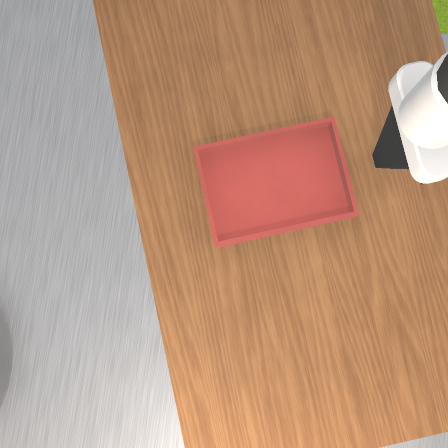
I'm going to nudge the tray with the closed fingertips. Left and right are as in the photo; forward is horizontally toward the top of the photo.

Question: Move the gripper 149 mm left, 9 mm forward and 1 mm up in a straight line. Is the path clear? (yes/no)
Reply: no
